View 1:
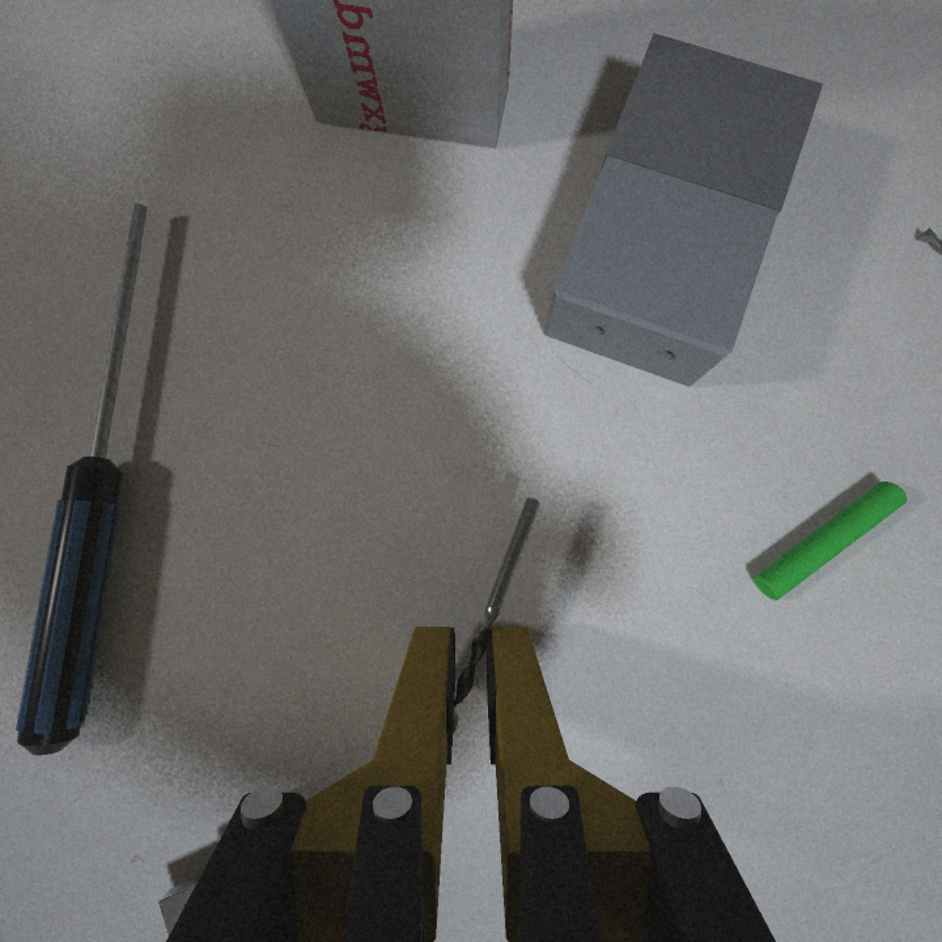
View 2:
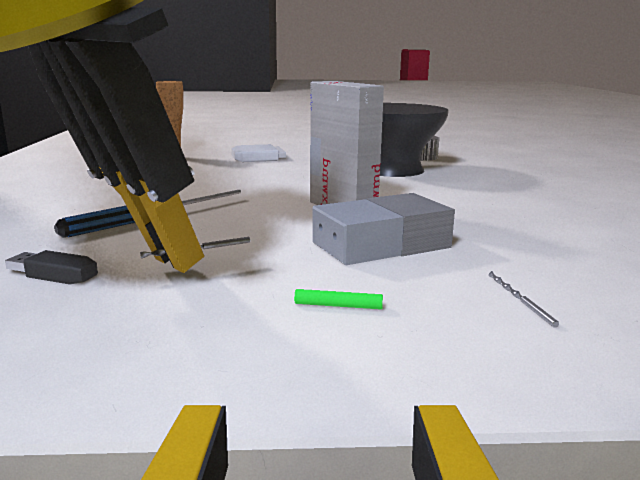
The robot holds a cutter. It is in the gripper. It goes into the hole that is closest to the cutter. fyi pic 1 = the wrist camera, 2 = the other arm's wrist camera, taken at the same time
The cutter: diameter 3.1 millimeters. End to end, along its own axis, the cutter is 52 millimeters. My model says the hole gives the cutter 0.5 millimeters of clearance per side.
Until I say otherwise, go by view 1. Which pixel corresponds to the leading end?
(534, 499)
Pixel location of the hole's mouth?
(595, 330)
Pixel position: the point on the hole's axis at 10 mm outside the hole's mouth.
(580, 371)
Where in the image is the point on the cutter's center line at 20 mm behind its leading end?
(499, 591)
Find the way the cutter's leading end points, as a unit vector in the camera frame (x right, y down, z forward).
[0.37, -0.92, 0.15]
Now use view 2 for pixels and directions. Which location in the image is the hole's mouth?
(320, 227)
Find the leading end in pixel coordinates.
(249, 239)
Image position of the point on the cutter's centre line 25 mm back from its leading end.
(199, 246)
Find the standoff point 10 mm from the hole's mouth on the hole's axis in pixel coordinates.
(303, 229)
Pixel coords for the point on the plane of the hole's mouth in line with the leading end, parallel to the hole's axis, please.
(321, 229)
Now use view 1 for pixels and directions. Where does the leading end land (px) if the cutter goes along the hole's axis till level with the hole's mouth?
(596, 332)
